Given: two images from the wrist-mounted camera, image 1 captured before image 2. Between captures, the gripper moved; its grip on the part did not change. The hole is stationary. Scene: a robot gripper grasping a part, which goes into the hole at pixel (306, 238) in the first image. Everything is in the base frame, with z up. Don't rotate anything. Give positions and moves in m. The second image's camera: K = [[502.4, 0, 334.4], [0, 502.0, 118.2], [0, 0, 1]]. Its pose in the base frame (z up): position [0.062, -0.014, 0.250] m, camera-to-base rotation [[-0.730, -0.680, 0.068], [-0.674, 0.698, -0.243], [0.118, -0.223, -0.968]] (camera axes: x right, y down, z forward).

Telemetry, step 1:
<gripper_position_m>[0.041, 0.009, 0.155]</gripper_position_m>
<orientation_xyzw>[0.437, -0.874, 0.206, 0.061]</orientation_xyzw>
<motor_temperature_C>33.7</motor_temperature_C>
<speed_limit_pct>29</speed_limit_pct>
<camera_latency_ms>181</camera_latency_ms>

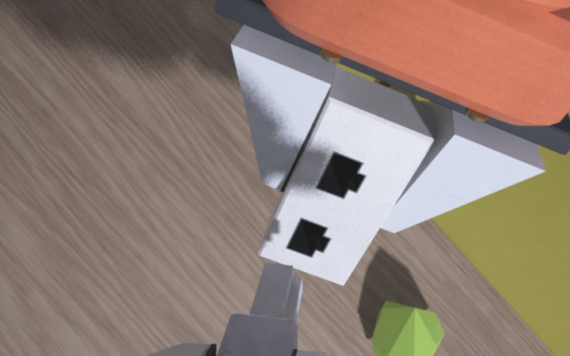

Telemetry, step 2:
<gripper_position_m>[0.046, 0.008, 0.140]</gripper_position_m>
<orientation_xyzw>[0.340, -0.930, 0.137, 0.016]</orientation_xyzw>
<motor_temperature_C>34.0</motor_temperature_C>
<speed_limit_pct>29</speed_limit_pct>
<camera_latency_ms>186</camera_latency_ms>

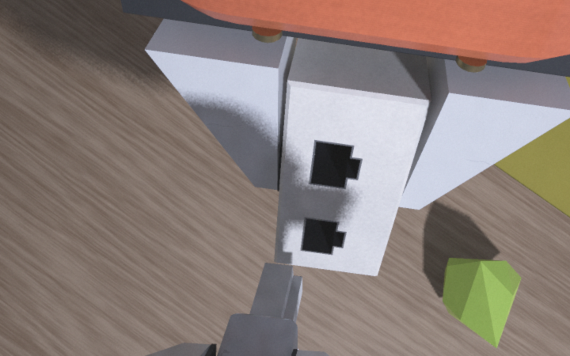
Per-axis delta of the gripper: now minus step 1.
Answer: [0.005, -0.001, -0.015]
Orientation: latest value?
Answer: [0.340, -0.930, 0.137, 0.016]
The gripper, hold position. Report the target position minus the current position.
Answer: [0.000, 0.000, 0.000]
